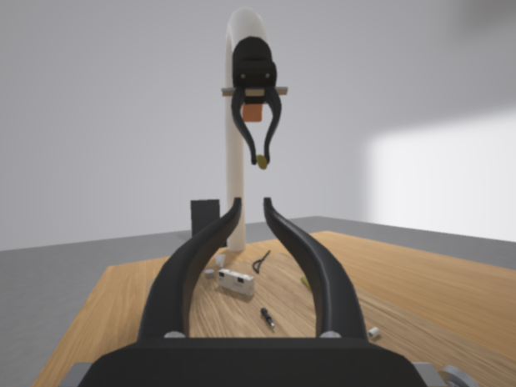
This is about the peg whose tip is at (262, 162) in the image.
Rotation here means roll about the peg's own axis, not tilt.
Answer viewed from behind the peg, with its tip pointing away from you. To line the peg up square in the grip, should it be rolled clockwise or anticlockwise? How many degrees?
anticlockwise, 20.0°
